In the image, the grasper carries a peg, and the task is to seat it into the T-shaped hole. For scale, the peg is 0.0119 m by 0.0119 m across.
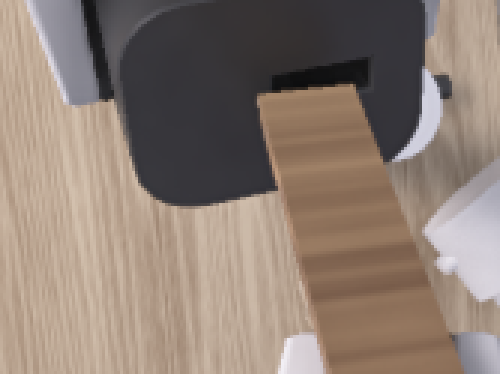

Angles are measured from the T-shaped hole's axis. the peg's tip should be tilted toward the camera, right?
yes
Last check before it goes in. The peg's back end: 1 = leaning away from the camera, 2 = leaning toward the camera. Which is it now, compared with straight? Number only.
2
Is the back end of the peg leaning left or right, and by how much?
Left, 5°
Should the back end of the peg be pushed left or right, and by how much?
Right, 5°
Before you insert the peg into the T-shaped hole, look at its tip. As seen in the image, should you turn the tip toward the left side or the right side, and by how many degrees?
The left side, 5 degrees
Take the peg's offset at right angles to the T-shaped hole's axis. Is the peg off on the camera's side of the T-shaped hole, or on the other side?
the camera's side
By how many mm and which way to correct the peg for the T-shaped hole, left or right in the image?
2.9 mm right
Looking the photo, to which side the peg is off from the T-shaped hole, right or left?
Left
